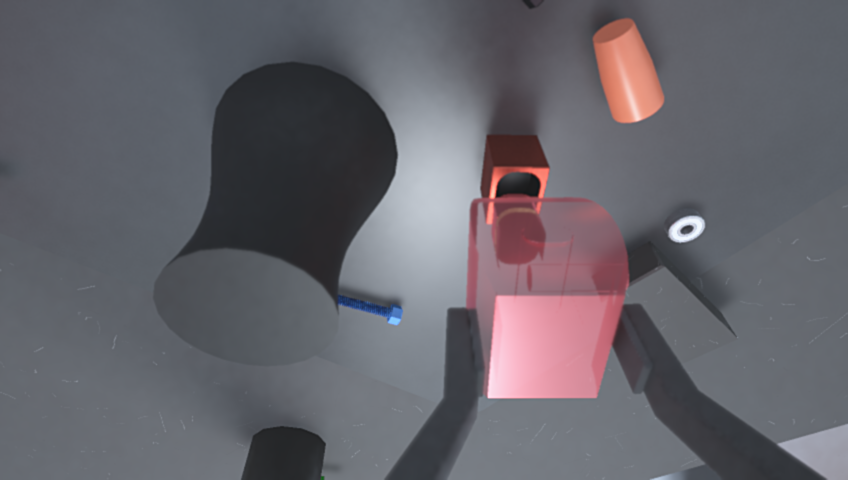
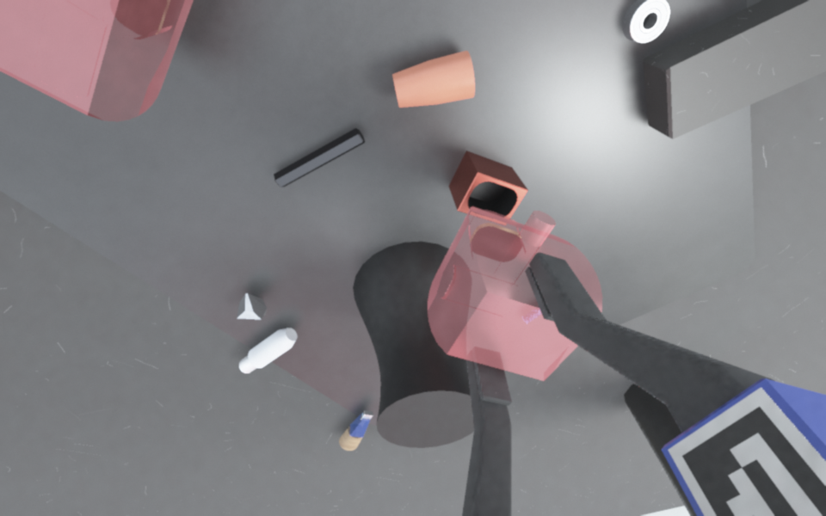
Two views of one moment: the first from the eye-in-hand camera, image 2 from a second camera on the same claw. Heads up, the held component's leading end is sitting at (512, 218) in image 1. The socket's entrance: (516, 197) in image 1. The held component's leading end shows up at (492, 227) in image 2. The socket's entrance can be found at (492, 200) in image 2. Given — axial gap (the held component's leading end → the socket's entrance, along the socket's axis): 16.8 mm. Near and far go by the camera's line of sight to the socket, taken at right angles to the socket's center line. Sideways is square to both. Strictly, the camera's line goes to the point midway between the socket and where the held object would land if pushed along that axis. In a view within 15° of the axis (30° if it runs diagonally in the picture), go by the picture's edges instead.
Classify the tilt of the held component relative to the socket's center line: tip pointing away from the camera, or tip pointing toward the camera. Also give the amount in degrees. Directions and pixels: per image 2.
6° away

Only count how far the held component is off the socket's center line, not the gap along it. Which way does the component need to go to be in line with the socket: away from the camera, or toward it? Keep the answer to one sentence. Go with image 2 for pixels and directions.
It needs to go toward the camera.

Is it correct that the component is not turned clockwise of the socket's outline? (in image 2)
Yes

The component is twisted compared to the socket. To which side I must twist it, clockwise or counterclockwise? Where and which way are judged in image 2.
Clockwise

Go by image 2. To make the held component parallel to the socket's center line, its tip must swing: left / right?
left

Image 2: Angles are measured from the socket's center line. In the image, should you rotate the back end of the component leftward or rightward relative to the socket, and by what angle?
Rightward, 6°

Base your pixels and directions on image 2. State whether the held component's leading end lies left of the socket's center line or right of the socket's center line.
left

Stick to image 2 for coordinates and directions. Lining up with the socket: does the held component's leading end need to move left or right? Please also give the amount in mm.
5.2 mm right
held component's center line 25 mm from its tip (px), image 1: (523, 259)
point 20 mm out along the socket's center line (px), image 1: (525, 230)
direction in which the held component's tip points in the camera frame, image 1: [0.02, -0.54, 0.84]
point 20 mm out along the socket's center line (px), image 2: (505, 224)
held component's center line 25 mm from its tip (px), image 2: (500, 261)
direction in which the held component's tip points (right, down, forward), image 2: [0.05, -0.58, 0.81]
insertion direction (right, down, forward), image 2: [-0.10, -0.61, 0.79]
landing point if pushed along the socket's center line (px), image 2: (483, 207)
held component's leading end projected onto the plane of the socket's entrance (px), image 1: (505, 191)

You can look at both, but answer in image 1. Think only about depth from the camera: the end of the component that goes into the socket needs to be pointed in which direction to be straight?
Toward the camera

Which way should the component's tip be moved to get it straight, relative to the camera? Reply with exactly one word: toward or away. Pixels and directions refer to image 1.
toward
